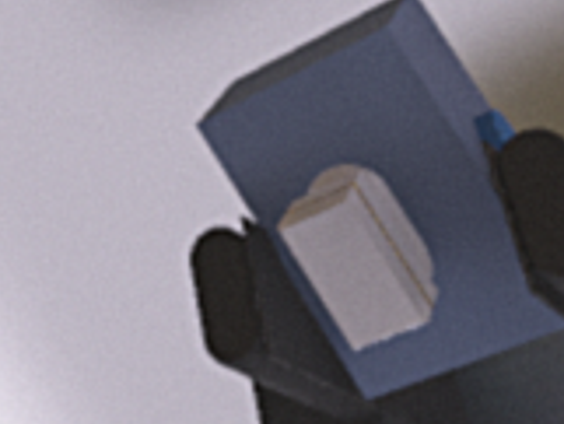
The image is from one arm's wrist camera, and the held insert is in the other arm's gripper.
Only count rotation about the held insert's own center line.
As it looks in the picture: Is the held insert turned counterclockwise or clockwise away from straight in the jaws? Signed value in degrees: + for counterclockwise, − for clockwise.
7.2
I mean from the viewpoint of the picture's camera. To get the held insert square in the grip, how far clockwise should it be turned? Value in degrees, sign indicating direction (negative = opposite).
7.2
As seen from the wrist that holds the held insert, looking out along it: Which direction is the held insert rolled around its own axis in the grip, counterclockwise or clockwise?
clockwise
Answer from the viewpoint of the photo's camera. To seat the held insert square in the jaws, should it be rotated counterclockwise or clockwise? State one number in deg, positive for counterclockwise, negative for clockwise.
-7.2
